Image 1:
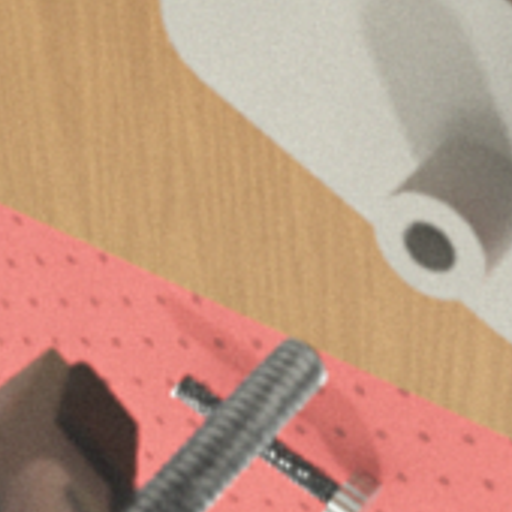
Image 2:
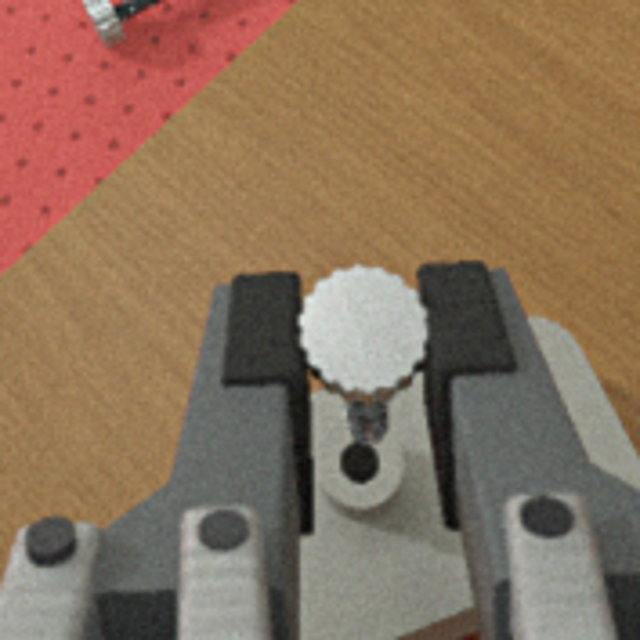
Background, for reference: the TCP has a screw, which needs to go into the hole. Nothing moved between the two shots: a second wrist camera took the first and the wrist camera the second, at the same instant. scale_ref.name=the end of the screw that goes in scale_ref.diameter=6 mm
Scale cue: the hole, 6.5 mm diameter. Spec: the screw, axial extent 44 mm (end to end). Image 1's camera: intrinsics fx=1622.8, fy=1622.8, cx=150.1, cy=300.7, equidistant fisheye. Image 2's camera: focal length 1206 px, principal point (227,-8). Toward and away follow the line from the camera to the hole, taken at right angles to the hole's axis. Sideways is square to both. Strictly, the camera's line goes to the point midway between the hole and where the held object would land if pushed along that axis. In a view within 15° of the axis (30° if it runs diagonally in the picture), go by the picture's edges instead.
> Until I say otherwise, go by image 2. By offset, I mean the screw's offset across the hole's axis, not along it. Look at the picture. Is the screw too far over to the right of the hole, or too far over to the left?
right

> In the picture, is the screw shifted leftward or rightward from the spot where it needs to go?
It's shifted rightward.

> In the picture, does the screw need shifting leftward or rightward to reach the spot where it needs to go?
It needs shifting leftward.
